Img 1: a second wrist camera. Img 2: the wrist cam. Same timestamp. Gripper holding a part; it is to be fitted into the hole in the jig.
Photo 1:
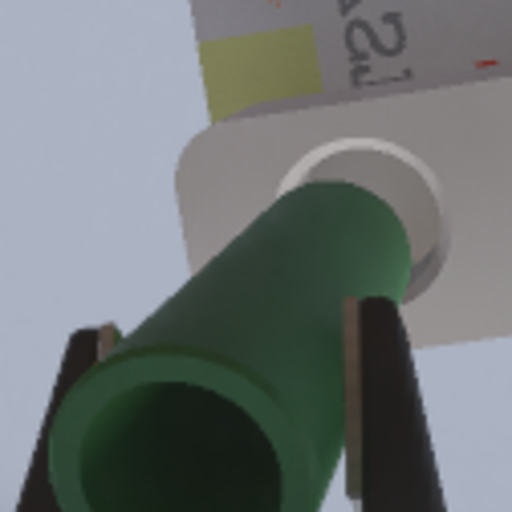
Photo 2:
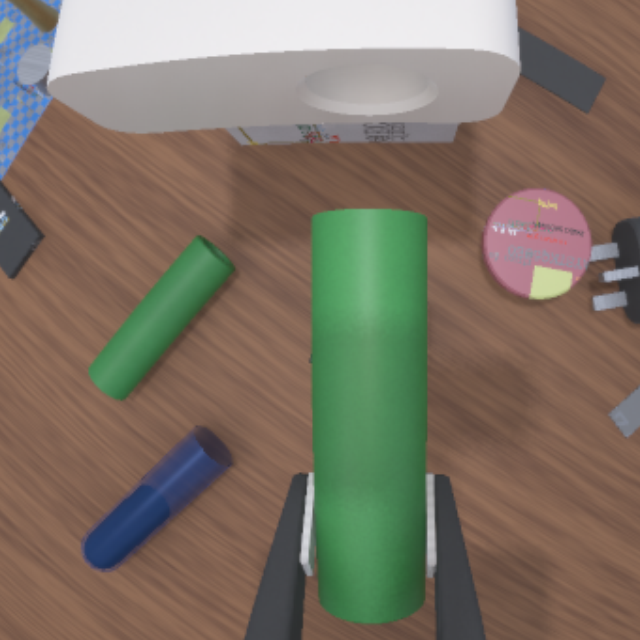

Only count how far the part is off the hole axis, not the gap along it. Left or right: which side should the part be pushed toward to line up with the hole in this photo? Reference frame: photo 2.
left

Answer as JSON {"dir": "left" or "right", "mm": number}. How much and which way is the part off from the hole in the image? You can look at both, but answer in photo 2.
{"dir": "right", "mm": 0.8}
